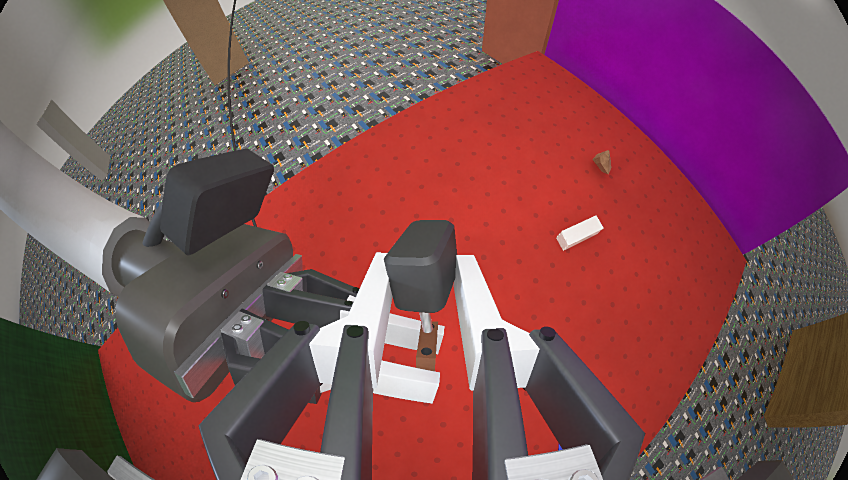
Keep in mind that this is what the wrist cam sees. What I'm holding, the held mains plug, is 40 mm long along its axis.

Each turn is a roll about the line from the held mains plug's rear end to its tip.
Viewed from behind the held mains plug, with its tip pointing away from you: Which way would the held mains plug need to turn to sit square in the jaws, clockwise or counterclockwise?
counterclockwise
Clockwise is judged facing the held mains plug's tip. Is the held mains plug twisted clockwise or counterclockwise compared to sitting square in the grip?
counterclockwise
